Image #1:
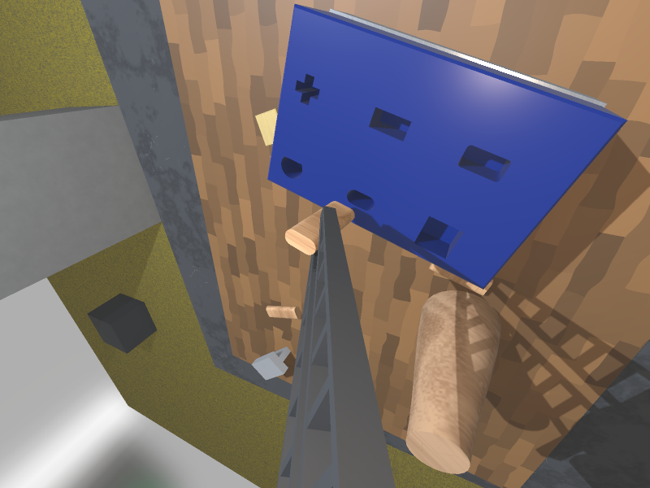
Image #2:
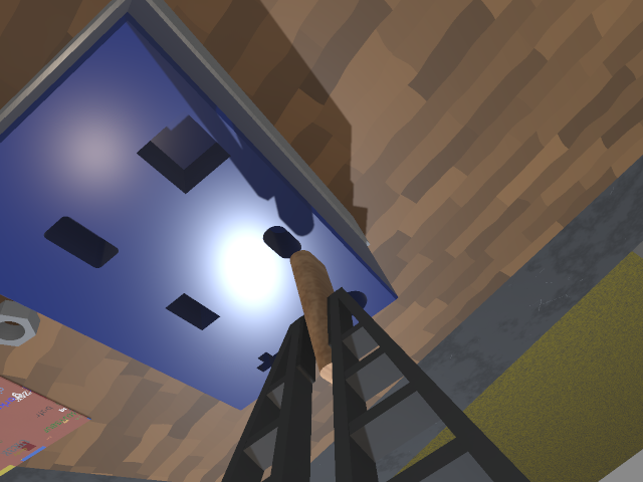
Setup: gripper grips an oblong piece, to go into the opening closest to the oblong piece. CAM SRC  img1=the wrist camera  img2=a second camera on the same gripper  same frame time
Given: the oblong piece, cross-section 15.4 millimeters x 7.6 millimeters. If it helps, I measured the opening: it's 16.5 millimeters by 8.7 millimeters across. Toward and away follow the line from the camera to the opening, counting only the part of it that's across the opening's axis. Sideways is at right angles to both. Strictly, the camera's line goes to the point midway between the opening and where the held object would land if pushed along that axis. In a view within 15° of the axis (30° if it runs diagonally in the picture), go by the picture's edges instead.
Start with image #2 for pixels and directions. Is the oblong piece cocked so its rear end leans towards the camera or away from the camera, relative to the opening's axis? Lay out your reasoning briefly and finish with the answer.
If it were straight, the oblong piece would be seen about 41° from end-on
It's seen about 45° from end-on
Its rear end leans 45 - 41 = 4° away from the camera, so its leading end points towards the camera
Final answer: away

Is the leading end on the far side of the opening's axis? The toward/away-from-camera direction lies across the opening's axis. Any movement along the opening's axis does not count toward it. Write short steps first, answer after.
Image #2: leading end at (308, 264), opening at (282, 242)
Image #1: leading end at (341, 211), opening at (360, 200)
Let g be the gap along the axis, d the offset away from image #2's camera, and s the offset to the right in image #2
s ≈ 5.4 mm
In image #2 it looks 9.7 mm out along the axis: 0.61 g + 0.79 d - 0.02 s = 9.7
In image #1 it looks -2.9 mm across the axis (right is positive): -1.0 d = -2.9
Solving: g = 12.3 mm, d = 2.9 mm
Final answer: yes

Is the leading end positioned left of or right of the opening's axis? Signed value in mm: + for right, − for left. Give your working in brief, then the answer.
Leading end at (308, 264), opening at (282, 242)
Gap along the axis ≈ 12.4 mm
Pushed straight in, it lands at (299, 243)
Its miss has a component of 15.5 px right
Scale that way ≈ 2.87 px/mm
Offset = 15.5 / 2.87 = 5.4 mm
Final answer: 5.4

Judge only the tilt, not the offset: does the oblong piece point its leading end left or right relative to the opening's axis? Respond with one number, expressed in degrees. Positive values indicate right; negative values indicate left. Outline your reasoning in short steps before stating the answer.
Leading end at (308, 264)
20 mm back along its center line: (322, 310)
If it were straight, that would be at (325, 306)
The difference has a component of 4.0 px left
At about 3.38 px/mm, that's 4.0 / 3.38 = 1.2 mm
Its rear end leans asin(1.2 / 20) = 3° that way, so its leading end points right
Final answer: 3
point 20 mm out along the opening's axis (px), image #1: (346, 214)
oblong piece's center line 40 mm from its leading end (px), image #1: (303, 240)
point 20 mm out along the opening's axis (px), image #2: (295, 279)
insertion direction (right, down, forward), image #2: [-0.27, -0.57, 0.78]
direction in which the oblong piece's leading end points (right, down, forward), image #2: [-0.23, -0.64, 0.74]
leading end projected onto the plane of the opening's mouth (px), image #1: (350, 202)

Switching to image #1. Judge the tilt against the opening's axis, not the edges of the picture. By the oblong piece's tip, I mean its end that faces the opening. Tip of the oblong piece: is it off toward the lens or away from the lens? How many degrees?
Away from the lens, 3°
